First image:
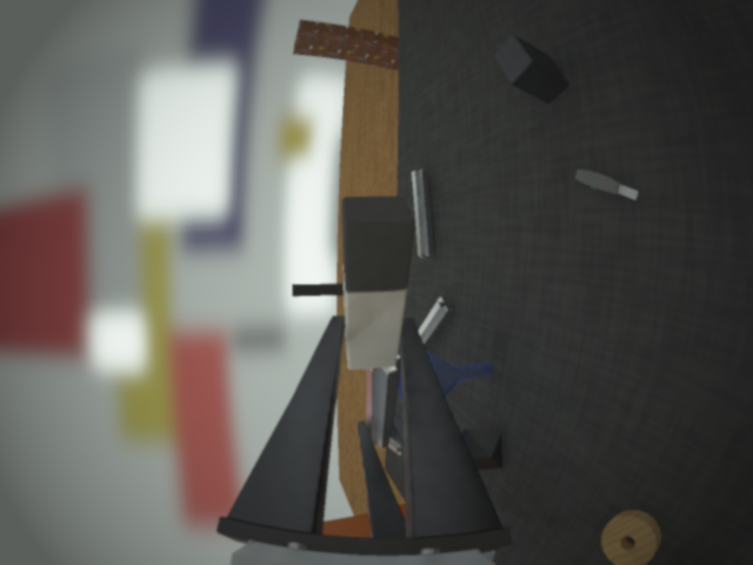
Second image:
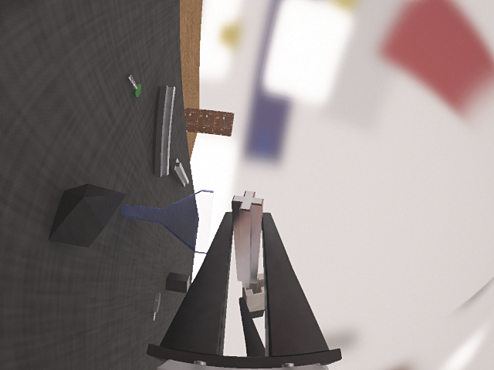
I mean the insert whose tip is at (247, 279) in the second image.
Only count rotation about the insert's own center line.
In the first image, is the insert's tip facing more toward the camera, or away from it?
toward

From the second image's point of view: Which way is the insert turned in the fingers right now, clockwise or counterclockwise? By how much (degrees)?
clockwise, 9°

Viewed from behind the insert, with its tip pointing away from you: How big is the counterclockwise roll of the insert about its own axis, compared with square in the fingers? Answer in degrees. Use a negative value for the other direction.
-9

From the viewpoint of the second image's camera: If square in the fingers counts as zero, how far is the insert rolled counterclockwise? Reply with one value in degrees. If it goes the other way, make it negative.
-9
